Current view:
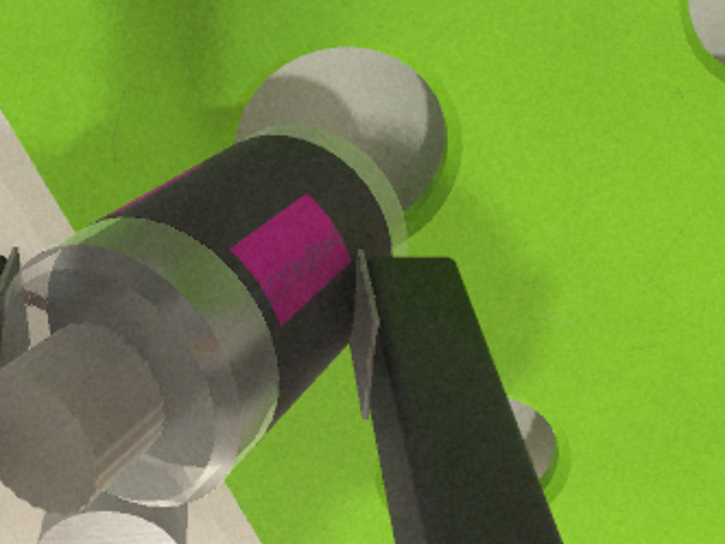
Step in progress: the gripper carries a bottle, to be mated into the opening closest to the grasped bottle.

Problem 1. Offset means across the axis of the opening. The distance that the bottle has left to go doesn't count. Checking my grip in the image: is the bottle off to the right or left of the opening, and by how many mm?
Left, 7 mm
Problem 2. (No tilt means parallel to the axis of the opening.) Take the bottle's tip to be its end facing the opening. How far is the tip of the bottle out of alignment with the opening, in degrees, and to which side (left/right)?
28 degrees, right
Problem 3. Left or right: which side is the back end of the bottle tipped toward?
Left
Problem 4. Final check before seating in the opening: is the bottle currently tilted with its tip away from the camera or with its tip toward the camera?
It is tilted with its tip 11° away from the camera.
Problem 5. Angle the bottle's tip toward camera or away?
toward
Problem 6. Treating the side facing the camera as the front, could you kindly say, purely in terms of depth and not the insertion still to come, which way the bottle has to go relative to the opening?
Toward the front
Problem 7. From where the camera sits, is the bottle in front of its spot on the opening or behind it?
behind
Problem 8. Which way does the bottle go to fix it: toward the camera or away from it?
Toward the camera, 3 mm.
